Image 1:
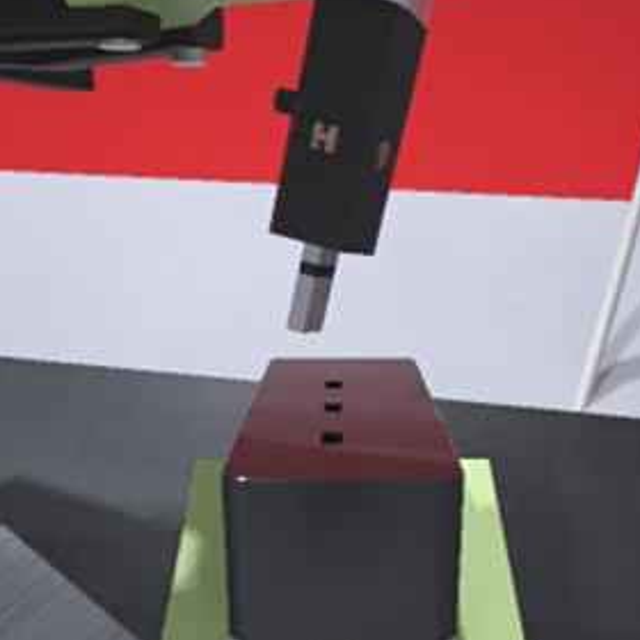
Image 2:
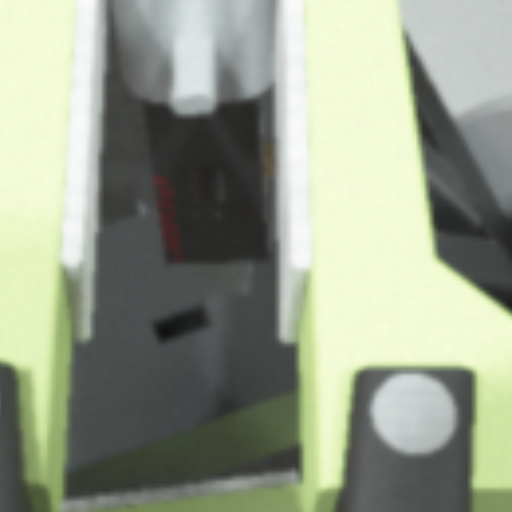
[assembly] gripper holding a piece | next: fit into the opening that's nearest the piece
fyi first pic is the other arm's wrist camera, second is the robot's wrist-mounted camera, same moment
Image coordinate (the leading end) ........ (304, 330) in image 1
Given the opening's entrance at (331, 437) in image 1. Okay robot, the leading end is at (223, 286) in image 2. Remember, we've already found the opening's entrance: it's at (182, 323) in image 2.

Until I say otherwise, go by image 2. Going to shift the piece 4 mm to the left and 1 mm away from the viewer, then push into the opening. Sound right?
Not yet. Swing the piece's back end 5° to the right and 12° toward the viewer, pivoting on its leading end. Roll it 21° anticlockwise, as seen from its back end. Then make that move, and slide it straight in.

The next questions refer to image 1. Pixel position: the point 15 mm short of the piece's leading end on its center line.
(340, 165)

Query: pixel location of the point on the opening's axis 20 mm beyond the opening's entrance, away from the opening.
(330, 231)

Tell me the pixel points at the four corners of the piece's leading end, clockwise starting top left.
(285, 328), (305, 327), (321, 331), (302, 333)

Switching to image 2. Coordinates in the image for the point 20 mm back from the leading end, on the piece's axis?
(208, 133)

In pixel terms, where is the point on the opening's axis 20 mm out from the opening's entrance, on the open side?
(182, 227)

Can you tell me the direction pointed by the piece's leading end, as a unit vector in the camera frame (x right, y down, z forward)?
[0.07, 0.72, 0.69]

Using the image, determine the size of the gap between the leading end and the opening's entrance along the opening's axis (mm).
11

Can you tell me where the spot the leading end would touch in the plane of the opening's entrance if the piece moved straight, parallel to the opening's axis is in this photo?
(220, 336)

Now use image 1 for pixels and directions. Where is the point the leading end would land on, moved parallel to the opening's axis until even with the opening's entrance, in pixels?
(305, 444)
